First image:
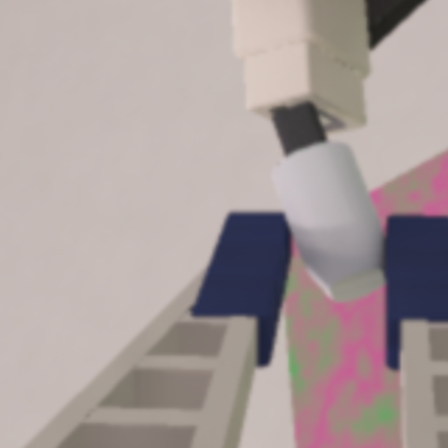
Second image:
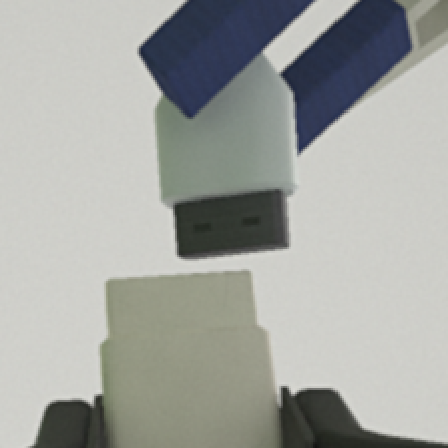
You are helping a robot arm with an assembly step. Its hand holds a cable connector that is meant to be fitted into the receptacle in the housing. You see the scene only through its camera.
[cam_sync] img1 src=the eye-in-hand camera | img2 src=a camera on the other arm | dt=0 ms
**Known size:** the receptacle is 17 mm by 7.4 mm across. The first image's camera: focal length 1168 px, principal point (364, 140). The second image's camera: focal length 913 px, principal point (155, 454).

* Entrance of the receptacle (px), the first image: (309, 118)
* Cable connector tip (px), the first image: (298, 126)
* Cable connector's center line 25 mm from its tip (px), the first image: (352, 271)
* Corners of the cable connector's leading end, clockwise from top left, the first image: (269, 113), (312, 97), (325, 139), (285, 153)
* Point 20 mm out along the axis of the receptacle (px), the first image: (317, 236)
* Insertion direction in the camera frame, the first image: [-0.08, -0.95, 0.29]
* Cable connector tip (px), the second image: (233, 252)
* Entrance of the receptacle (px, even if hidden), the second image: (176, 289)
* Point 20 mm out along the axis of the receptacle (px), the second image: (164, 167)
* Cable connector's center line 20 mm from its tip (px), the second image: (223, 115)
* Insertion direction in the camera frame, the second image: [0.09, 0.98, -0.20]
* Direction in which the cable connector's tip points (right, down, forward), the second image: [0.08, 0.99, 0.08]
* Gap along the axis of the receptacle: 4.2 mm
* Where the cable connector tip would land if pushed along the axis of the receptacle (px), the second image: (236, 279)
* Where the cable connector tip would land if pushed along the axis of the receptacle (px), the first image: (296, 101)
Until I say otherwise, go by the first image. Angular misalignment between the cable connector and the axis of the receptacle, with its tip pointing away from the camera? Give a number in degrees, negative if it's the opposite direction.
7
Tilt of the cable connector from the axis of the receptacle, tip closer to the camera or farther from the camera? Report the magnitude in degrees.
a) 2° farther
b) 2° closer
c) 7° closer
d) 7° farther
d
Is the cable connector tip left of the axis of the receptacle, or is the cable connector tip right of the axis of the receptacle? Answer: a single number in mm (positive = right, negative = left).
-1.8
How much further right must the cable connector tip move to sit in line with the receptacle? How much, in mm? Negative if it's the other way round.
1.8
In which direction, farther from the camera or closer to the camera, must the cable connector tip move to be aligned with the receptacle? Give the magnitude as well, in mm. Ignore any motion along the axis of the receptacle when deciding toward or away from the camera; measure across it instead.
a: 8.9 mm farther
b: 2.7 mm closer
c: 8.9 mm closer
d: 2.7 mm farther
a
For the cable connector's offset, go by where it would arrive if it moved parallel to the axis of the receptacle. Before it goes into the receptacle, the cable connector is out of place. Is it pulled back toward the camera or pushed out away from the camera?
Pulled back
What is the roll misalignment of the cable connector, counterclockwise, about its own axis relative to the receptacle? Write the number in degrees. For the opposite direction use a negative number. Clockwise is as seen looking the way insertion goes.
-21
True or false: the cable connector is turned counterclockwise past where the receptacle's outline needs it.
False
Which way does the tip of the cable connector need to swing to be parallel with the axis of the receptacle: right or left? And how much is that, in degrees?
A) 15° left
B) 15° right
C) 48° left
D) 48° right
B
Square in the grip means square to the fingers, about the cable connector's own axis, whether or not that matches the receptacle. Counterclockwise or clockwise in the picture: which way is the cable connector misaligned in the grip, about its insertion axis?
counterclockwise
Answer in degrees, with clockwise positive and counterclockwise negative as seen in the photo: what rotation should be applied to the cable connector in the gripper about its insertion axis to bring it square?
+5°
